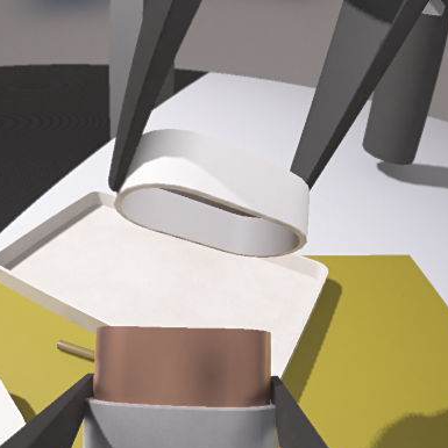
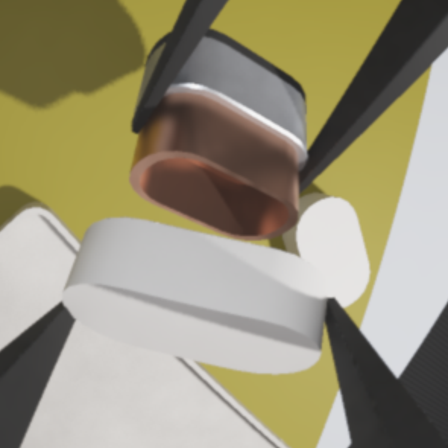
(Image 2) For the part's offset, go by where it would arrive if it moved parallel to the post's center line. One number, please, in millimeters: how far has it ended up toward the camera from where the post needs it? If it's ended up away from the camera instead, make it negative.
+15.1 mm
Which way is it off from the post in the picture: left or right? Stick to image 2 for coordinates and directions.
Left
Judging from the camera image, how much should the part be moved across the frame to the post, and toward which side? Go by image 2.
1.3 mm toward the right
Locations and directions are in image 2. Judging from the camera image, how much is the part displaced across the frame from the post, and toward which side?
1.3 mm toward the left
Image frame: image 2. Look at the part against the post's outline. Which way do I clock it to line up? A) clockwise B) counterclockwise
A
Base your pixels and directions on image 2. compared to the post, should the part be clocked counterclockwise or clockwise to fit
clockwise
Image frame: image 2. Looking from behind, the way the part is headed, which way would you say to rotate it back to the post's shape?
Clockwise.
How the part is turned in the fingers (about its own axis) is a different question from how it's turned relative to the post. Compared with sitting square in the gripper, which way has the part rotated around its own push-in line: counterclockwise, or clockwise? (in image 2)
It has rotated clockwise, by 9 degrees.
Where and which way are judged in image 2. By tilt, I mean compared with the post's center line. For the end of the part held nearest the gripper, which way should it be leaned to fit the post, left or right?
right
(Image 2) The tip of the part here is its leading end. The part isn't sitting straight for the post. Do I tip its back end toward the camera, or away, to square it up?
Away
